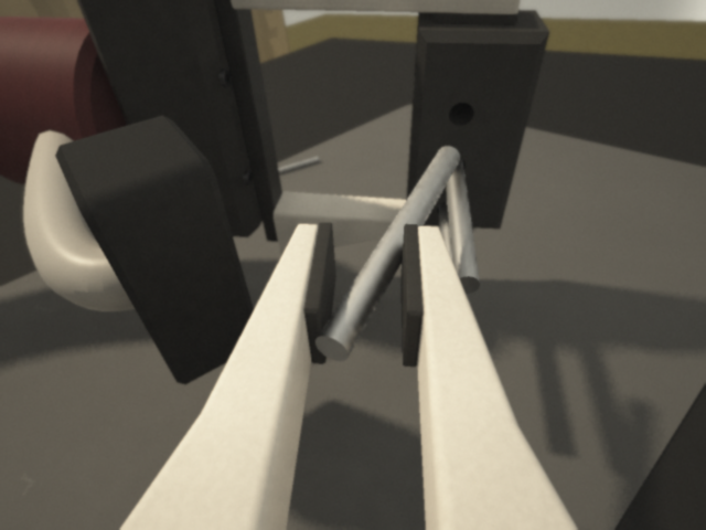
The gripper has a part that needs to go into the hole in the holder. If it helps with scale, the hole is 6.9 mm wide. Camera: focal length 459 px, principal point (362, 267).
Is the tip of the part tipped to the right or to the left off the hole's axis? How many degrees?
19 degrees right

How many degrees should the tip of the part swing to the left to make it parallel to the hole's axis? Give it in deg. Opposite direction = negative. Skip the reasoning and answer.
19

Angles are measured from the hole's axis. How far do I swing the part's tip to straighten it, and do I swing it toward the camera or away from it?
5°, toward the camera
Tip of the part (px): (448, 156)
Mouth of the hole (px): (461, 114)
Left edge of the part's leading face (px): (437, 157)
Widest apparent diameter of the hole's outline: 26 px
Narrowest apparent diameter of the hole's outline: 23 px
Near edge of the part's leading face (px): (447, 146)
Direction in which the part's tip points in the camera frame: [0.41, -0.63, 0.66]
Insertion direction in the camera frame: [0.08, -0.69, 0.72]
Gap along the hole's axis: 22.7 mm
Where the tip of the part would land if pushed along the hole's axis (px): (444, 114)
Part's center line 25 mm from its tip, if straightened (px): (454, 220)
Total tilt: 19 degrees
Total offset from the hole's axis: 4.6 mm
